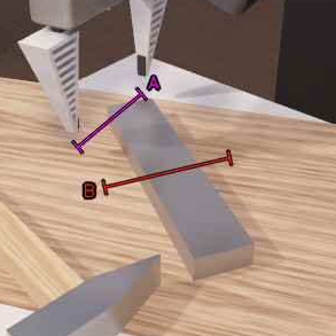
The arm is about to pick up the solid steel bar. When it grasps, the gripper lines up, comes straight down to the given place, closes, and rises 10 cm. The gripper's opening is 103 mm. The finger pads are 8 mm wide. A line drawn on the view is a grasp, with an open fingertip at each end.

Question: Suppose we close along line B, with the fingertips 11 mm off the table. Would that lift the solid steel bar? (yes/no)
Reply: yes
